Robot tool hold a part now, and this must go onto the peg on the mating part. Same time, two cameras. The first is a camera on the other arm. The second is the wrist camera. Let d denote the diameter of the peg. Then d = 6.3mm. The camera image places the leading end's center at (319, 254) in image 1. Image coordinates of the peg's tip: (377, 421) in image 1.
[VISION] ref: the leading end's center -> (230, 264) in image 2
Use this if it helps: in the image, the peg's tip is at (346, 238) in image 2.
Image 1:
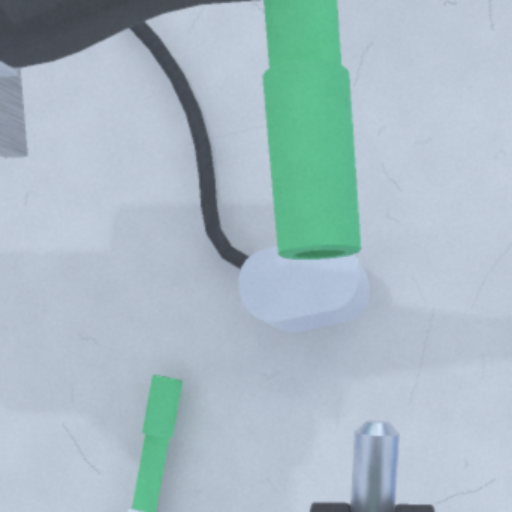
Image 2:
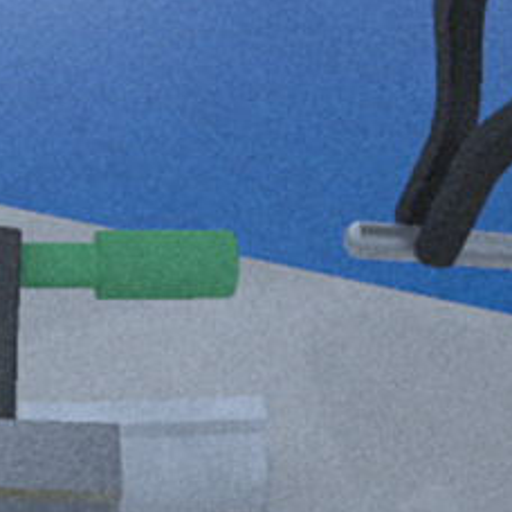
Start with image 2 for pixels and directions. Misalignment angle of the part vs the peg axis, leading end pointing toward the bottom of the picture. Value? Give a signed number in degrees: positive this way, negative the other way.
-4
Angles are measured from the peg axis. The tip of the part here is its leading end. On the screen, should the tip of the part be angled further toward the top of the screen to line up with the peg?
No
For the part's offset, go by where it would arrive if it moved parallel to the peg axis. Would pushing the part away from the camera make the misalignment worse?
No
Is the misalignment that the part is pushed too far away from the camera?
No
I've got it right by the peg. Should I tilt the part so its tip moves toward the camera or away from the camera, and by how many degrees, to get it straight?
Tip toward the camera, 6°
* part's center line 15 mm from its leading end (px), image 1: (310, 132)
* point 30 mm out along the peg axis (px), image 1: (391, 188)
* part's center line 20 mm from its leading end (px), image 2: (107, 265)
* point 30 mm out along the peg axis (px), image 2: (176, 225)
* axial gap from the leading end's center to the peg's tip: 21.6 mm
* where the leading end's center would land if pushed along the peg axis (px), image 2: (357, 273)
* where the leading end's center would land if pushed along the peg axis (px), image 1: (313, 416)
